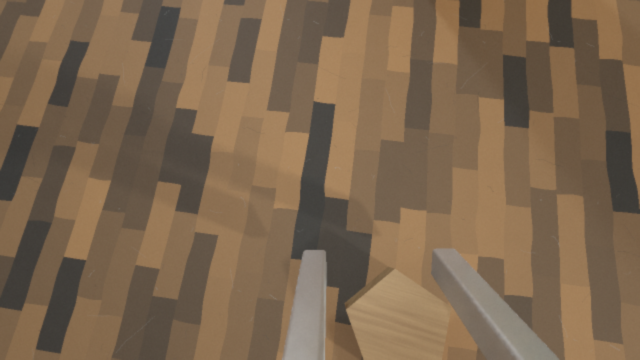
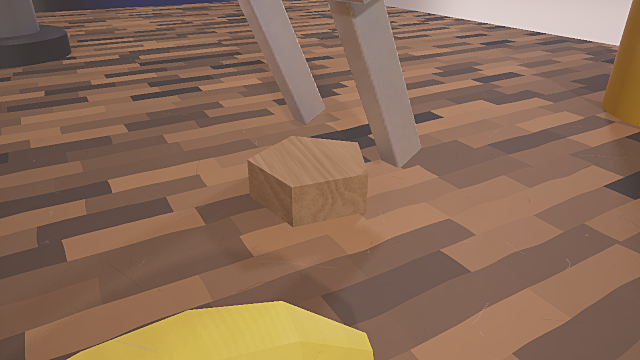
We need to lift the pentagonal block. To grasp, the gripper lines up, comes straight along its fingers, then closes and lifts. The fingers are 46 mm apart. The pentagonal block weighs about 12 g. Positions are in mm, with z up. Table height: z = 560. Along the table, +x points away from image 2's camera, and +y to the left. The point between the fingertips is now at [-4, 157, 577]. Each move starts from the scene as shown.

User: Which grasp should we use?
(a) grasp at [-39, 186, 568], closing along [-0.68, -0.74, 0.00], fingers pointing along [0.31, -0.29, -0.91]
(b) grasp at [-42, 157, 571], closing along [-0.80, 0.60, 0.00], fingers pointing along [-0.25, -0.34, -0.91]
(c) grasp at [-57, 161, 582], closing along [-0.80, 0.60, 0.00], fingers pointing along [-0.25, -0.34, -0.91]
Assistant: (a)

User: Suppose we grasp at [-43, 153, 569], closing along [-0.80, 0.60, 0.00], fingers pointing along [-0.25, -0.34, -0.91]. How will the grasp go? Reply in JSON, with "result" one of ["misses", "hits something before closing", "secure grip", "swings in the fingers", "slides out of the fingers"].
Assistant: {"result": "slides out of the fingers"}

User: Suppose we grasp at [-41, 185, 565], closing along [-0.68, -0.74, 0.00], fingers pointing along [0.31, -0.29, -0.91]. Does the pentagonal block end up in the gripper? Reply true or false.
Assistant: true

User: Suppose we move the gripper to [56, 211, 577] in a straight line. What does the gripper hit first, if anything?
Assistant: The pentagonal block

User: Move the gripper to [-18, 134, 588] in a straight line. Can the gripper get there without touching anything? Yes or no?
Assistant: Yes

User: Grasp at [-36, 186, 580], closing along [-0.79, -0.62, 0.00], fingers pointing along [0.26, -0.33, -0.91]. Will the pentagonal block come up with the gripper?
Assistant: No

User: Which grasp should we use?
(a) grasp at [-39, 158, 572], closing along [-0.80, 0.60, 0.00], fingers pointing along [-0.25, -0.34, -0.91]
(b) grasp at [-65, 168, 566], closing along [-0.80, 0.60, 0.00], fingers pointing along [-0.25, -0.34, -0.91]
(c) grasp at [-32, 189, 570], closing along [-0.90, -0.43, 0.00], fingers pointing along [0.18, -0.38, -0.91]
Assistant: (c)

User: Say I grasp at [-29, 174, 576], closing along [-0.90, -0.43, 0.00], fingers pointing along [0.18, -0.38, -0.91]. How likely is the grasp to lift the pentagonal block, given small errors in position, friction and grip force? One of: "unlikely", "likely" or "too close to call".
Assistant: unlikely

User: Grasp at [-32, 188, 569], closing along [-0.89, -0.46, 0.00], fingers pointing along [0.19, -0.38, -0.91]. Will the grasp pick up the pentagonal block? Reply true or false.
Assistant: true

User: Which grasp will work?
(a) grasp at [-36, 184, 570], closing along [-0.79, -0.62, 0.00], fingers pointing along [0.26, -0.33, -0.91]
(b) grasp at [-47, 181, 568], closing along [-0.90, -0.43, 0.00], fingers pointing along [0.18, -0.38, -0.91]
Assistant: (a)

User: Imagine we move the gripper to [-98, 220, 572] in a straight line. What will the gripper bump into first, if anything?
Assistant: The pentagonal block
